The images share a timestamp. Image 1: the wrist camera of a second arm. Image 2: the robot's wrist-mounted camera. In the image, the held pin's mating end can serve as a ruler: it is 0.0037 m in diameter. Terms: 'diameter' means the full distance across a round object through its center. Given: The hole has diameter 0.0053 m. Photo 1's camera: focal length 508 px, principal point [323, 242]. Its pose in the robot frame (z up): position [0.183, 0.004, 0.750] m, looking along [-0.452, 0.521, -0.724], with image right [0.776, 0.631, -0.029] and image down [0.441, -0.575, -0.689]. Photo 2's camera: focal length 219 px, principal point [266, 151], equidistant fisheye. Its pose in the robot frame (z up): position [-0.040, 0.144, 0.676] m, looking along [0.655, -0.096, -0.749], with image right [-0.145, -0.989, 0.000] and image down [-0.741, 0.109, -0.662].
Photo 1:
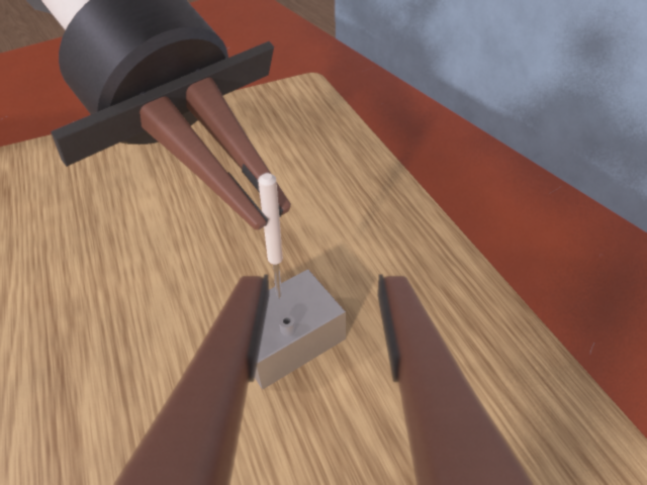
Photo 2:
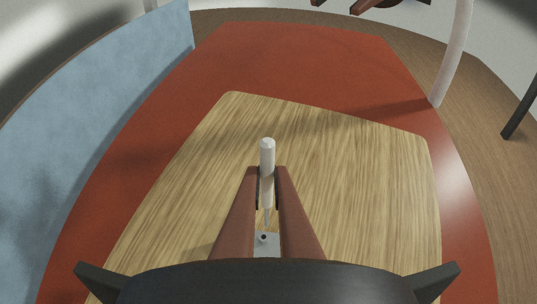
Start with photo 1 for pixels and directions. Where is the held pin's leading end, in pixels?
[279, 299]
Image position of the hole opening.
[286, 321]
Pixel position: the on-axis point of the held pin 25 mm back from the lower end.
[277, 275]
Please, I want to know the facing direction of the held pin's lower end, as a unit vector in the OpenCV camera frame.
[-0.01, 0.65, 0.76]
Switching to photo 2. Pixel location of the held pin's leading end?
[266, 227]
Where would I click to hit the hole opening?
[263, 236]
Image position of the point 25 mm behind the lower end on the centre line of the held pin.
[266, 214]
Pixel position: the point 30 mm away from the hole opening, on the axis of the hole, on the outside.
[263, 225]
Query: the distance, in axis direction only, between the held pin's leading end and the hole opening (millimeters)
26
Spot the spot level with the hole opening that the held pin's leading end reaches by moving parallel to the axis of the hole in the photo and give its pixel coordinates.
[266, 237]
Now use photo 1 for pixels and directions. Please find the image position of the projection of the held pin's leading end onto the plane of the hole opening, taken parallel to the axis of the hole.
[283, 323]
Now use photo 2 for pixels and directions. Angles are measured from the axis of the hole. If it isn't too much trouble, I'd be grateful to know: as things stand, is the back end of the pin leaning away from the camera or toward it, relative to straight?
Away
